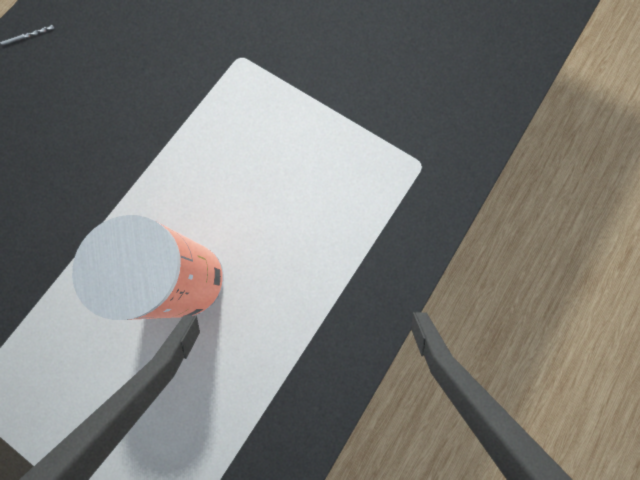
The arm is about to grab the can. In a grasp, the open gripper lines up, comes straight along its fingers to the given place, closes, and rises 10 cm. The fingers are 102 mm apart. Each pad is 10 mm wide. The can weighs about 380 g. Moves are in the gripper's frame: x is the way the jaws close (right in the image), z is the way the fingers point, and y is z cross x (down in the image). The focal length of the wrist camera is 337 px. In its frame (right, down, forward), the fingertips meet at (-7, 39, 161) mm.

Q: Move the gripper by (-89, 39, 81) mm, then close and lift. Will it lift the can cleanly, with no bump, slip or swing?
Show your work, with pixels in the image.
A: Open fingertips: (125, 301) and (260, 299)
Their height above the table: 88 mm
Way in: a finger hits the can at (104, 317).
Answer: No.

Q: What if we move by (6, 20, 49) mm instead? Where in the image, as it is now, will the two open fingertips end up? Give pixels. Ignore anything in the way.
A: (239, 300) and (400, 298)

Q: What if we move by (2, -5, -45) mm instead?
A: (159, 391) and (452, 388)
